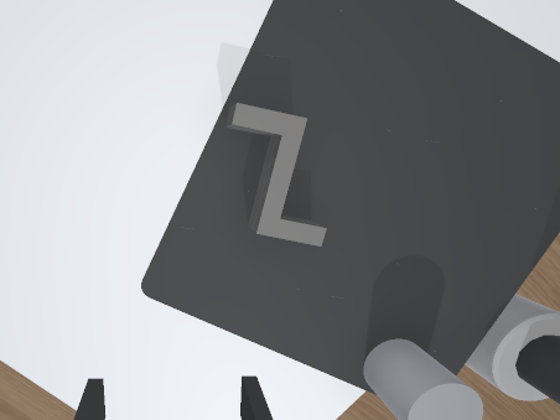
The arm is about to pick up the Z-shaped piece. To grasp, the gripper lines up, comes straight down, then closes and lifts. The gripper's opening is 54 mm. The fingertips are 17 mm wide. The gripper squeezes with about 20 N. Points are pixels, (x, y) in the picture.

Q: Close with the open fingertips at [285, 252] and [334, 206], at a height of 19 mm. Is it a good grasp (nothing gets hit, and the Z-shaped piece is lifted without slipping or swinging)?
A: Yes.
